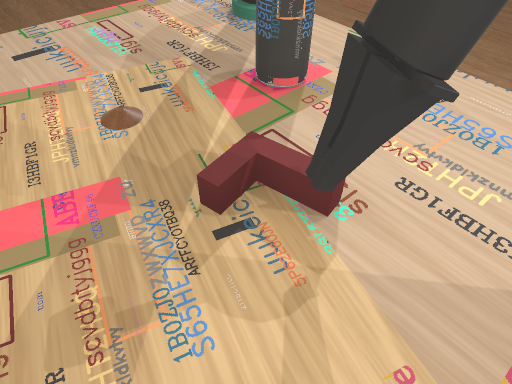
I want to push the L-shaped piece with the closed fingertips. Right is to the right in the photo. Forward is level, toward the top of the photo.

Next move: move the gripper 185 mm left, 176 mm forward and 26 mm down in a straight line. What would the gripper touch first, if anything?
The L-shaped piece
